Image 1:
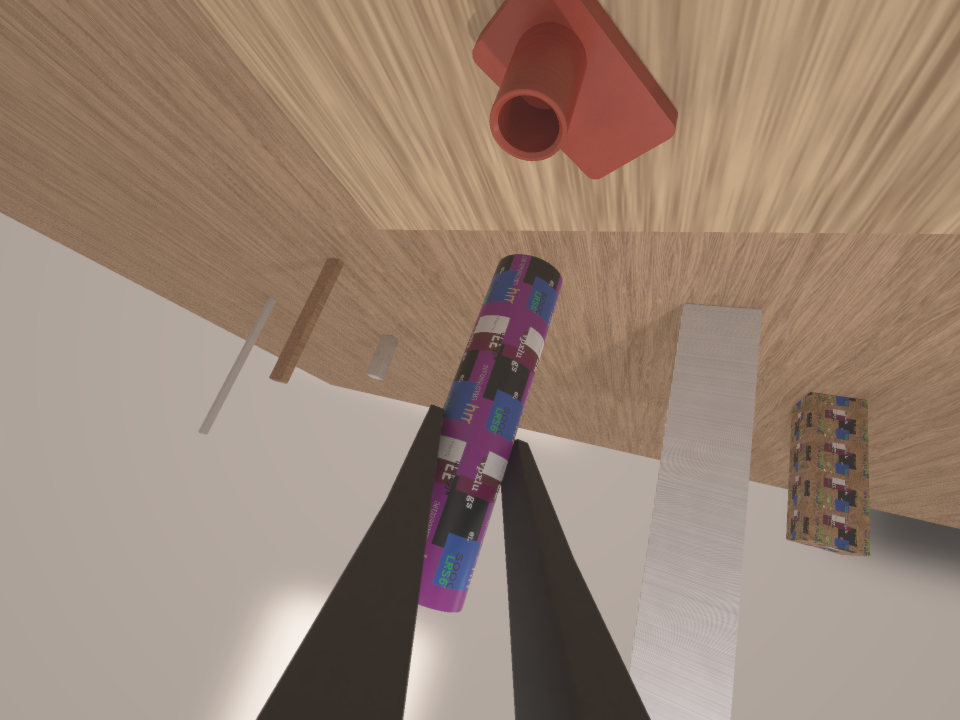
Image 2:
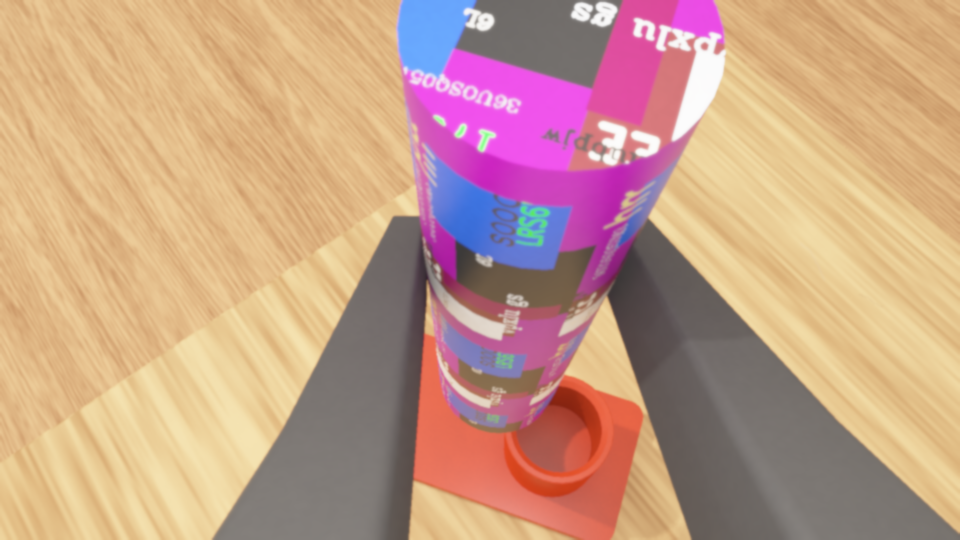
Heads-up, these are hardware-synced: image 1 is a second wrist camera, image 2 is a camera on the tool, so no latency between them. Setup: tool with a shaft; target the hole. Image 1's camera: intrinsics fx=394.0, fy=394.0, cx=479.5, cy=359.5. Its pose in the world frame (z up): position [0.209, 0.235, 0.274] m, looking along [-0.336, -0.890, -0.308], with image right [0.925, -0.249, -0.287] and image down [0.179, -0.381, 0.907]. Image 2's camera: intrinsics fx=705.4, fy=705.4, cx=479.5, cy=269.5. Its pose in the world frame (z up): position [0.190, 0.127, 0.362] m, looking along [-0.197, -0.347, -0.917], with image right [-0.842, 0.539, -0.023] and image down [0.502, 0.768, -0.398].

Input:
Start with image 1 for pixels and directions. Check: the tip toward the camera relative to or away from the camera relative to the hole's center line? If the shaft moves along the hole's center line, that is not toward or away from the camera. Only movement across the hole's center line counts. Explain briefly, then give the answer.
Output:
Tip at (529, 276), hole at (527, 128)
Gap along the axis ≈ 78.7 mm
Pushed straight in, it lands at (567, 147)
Its miss has a component of 5.3 px away from the camera
Scale that way ≈ 1.7 px/mm
Offset = 5.3 / 1.7 = 3.1 mm
Answer: away

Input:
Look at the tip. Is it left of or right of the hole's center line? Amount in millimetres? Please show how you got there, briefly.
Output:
Tip at (529, 276), hole at (527, 128)
Gap along the axis ≈ 78.7 mm
Pushed straight in, it lands at (567, 147)
Its miss has a component of 44.1 px right
Scale that way ≈ 1.96 px/mm
Offset = 44.1 / 1.96 = 22.5 mm
Answer: right, 22.5 mm

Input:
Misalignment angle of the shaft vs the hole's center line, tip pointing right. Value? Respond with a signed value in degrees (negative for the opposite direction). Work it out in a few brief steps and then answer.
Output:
Tip at (529, 276)
50 mm back along its center line: (495, 375)
If it were straight, that would be at (499, 378)
The difference has a component of 4.9 px left
At about 2.42 px/mm, that's 4.9 / 2.42 = 2.0 mm
Its back end leans asin(2.0 / 50) = 2° that way, so its tip points right
Answer: +2

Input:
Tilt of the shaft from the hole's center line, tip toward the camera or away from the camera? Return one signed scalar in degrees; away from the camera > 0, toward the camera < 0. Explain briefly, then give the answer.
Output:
Tip at (529, 276)
50 mm back along its center line: (495, 375)
If it were straight, that would be at (499, 378)
The difference has a component of 0.9 px toward the camera
At about 0.7 px/mm, that's 0.9 / 0.7 = 1.3 mm
Its back end leans asin(1.3 / 50) = 1° that way, so its tip points away from the camera
Answer: +1

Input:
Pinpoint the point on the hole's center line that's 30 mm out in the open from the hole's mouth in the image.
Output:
(511, 174)

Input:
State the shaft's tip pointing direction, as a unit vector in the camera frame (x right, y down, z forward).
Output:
[0.32, -0.89, 0.33]

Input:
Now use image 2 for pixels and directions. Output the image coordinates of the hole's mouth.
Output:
(559, 427)

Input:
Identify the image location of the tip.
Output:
(497, 375)

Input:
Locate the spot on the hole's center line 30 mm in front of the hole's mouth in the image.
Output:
(566, 409)

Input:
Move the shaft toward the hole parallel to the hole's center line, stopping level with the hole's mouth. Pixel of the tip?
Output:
(497, 431)

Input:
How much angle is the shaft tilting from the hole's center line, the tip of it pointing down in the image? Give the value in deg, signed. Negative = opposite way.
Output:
-1
